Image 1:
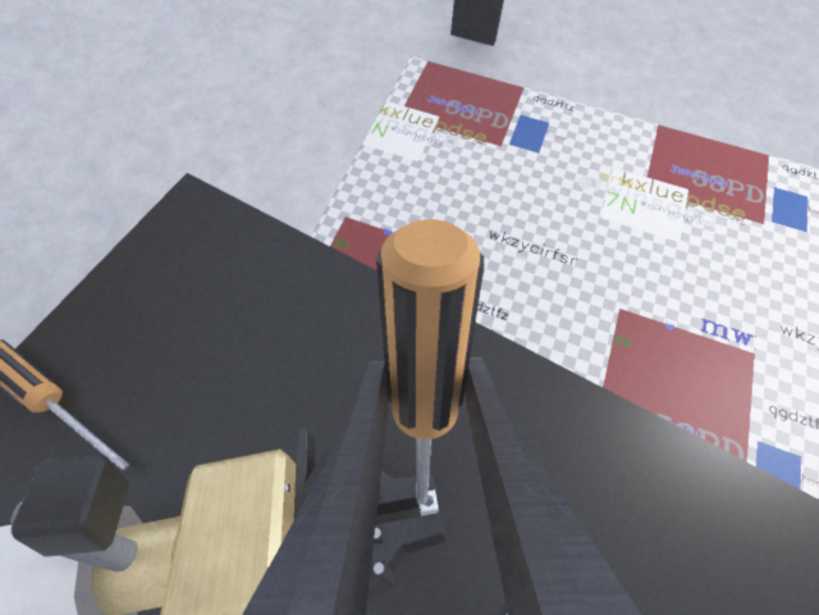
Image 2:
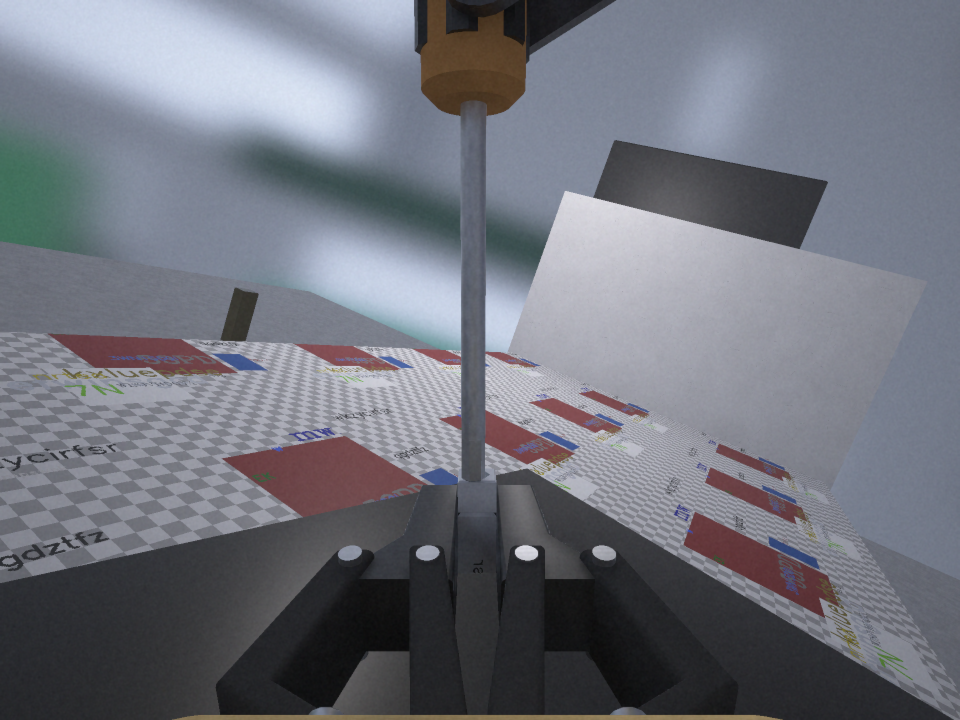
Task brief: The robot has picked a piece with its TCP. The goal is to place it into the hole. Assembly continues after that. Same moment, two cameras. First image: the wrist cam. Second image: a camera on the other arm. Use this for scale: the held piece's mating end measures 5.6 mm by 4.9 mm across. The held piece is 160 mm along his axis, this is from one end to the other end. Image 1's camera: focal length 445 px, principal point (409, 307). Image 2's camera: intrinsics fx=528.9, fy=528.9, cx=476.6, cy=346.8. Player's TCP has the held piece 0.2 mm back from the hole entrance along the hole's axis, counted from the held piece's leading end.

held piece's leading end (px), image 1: (421, 499)
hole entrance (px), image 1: (428, 500)
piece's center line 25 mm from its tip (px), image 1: (422, 479)
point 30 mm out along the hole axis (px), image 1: (427, 476)
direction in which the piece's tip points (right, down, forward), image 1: [0.01, 0.68, 0.74]
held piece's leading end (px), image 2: (473, 478)
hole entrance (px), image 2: (477, 474)
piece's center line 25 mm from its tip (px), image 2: (473, 374)
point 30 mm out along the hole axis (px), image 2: (477, 352)
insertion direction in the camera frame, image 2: [0.00, 0.99, 0.15]
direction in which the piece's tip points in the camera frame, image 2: [0.00, 0.99, 0.12]
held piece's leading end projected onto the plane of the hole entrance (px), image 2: (473, 479)
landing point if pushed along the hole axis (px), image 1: (421, 499)
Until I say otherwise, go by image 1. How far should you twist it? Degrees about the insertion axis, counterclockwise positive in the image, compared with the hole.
-11
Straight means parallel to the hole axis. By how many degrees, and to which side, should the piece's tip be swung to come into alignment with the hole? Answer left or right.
2 degrees, right
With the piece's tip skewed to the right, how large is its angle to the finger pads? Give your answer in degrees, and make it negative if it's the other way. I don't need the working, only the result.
-3
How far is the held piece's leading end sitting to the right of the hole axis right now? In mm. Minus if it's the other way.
-3
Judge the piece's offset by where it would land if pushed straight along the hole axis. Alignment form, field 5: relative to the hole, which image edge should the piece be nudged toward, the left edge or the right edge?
Right edge
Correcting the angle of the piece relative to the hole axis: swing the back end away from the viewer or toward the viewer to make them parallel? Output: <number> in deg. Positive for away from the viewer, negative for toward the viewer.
0
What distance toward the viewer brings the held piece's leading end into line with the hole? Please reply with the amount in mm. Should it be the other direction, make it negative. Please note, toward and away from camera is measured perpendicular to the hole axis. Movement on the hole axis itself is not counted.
1
